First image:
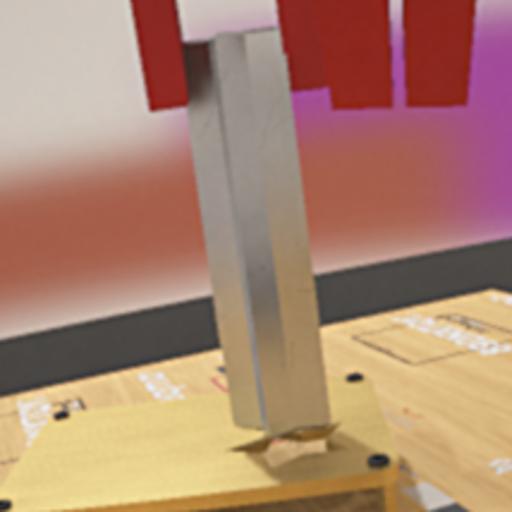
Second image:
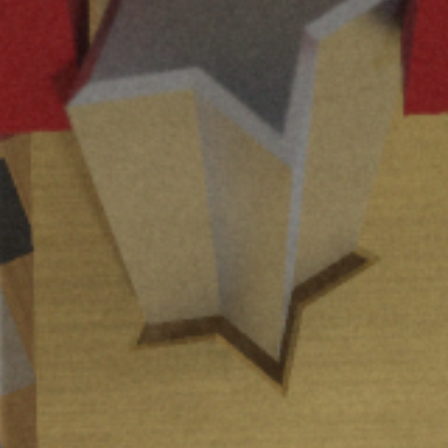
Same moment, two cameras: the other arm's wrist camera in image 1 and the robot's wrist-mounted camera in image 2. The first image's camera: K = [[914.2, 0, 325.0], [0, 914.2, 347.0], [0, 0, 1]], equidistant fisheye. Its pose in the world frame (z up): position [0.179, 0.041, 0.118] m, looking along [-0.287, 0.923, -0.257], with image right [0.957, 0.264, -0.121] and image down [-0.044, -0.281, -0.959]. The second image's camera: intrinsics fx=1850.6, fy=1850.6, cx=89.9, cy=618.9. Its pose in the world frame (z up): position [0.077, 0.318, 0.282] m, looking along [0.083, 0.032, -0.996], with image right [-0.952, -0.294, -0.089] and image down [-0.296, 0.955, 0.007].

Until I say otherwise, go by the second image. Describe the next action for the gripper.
It's lined up and straight, so guide it straight in.
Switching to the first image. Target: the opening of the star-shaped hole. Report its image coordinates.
(290, 442)
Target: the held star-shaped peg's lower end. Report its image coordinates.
(287, 423)
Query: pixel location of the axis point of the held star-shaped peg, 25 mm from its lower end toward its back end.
(275, 339)
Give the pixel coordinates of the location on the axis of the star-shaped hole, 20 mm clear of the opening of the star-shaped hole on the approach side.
(281, 376)
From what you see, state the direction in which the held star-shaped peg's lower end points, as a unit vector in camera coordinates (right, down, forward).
[0.12, 0.96, 0.26]
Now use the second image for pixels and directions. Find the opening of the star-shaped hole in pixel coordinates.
(238, 264)
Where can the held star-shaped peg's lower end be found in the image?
(239, 255)
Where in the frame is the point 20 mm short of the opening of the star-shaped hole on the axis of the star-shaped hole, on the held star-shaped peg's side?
(237, 235)
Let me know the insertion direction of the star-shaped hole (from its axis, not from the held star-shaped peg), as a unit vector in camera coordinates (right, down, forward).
[0.09, -0.01, 1.00]
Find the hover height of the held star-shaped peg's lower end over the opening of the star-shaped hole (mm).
5.9
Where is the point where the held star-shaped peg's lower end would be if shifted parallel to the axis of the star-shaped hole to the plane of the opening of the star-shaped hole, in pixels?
(240, 263)
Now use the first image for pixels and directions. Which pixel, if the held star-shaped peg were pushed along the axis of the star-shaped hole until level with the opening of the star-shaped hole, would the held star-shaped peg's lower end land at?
(290, 442)
